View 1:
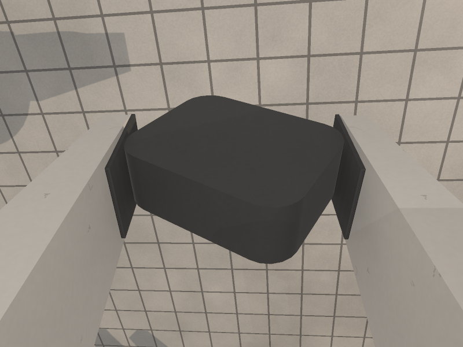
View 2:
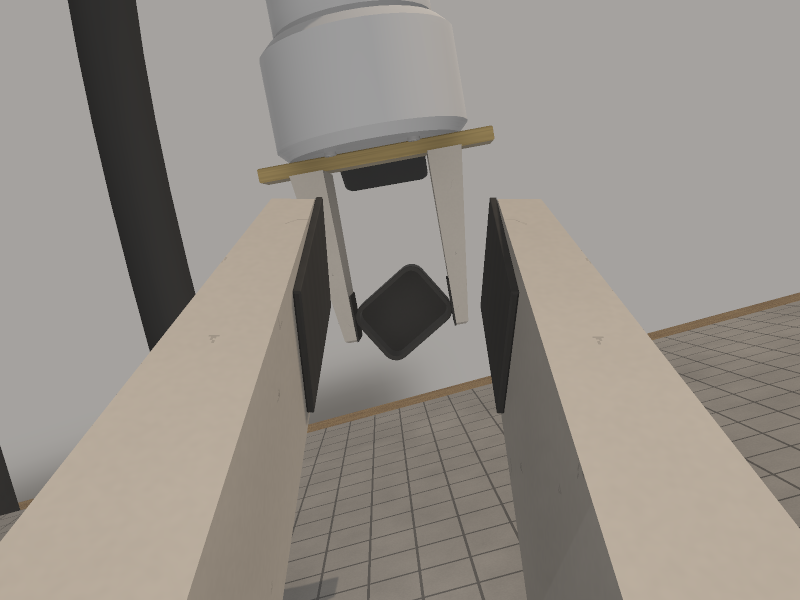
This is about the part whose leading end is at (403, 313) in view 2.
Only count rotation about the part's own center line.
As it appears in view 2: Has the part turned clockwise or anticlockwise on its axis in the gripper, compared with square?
Anticlockwise
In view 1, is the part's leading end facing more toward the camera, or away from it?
Away
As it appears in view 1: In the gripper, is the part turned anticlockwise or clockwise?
Clockwise
